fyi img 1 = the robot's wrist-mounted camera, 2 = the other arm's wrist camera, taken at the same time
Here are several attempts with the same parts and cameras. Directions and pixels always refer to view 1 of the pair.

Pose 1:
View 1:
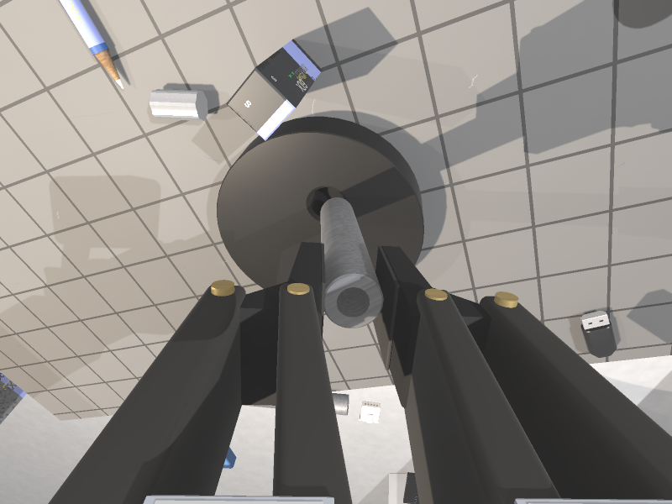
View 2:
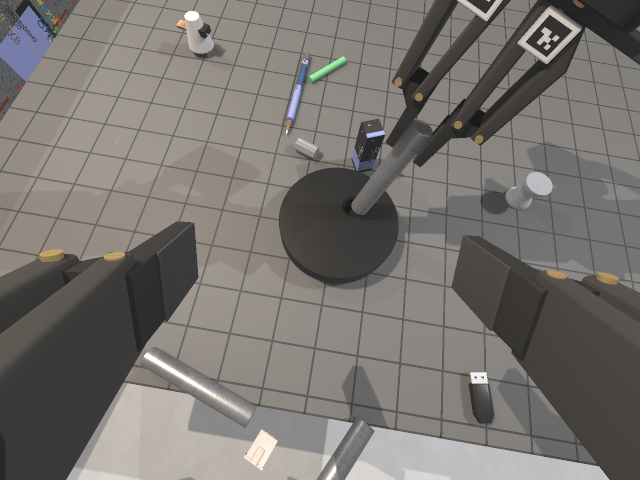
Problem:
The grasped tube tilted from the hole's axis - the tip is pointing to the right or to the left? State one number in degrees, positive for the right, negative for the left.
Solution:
-5
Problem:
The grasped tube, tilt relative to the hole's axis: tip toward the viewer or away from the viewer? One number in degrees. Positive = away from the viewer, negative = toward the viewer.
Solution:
+19
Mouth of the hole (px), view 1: [327, 205]
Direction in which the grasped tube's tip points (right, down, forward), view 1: [-0.04, -0.33, 0.94]

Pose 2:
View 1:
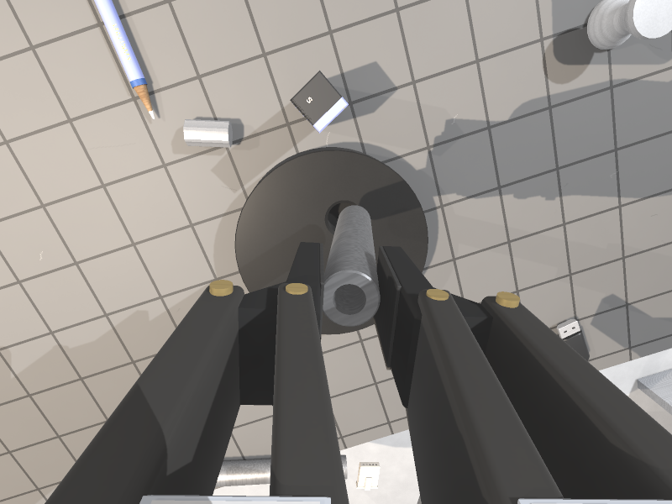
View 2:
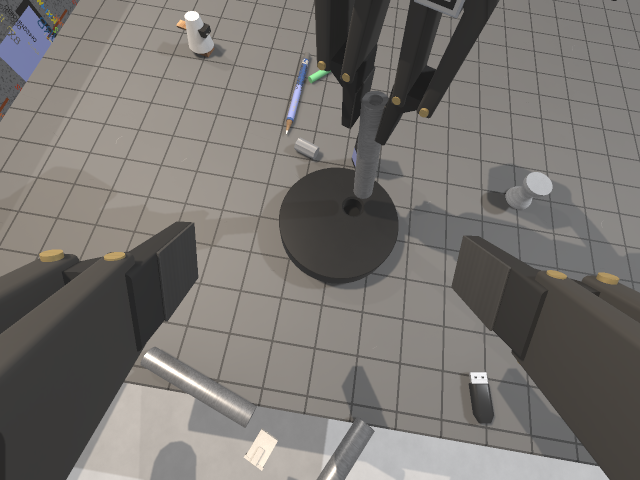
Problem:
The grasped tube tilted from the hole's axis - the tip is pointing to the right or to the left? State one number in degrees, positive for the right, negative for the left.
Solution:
+8
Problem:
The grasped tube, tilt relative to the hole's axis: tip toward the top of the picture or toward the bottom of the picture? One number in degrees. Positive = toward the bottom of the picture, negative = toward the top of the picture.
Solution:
+2
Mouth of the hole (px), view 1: [344, 219]
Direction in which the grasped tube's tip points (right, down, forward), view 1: [0.06, -0.29, 0.96]

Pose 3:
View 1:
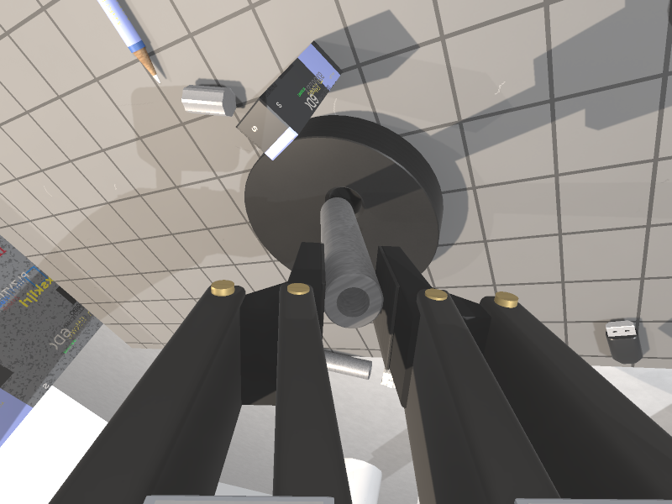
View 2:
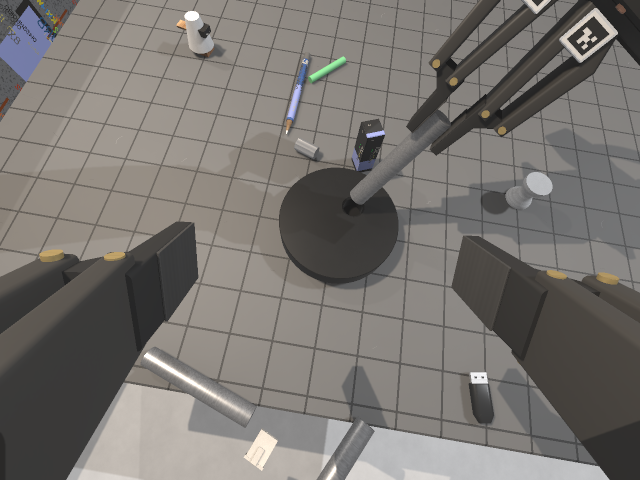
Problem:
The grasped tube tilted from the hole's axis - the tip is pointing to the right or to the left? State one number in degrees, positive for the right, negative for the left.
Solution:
-8
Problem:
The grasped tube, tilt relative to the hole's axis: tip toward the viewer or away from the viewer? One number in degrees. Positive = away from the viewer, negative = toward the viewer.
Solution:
+31
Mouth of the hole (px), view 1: [344, 203]
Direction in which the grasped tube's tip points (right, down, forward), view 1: [-0.04, -0.33, 0.94]

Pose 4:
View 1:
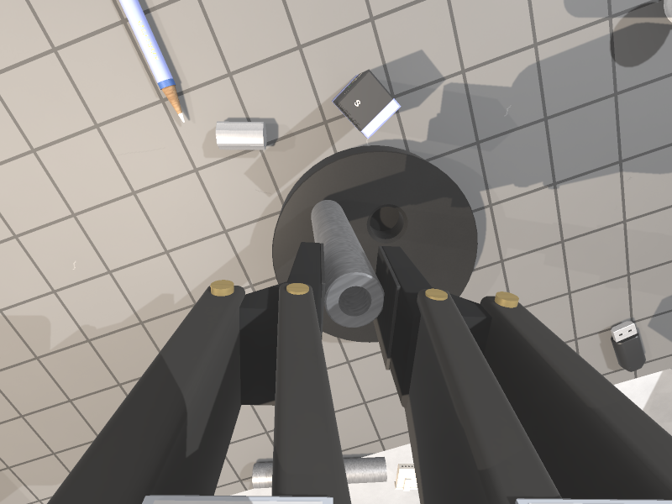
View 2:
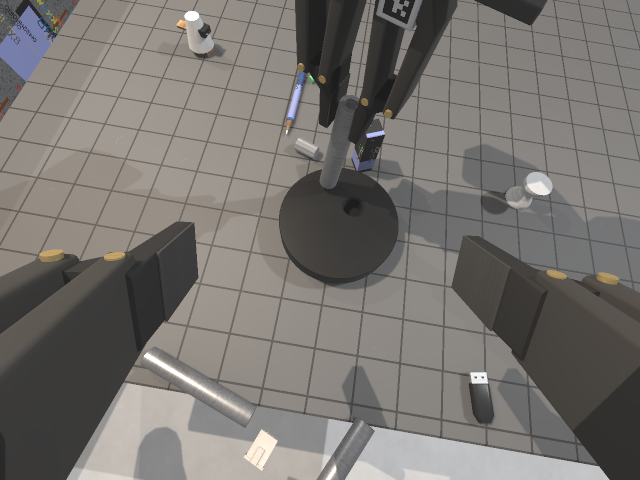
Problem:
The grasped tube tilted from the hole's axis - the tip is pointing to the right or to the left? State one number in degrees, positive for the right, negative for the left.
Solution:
-4
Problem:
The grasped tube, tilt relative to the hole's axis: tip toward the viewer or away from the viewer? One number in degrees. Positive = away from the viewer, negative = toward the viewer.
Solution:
+2
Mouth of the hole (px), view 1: [387, 224]
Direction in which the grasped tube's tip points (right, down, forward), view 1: [-0.10, -0.32, 0.94]
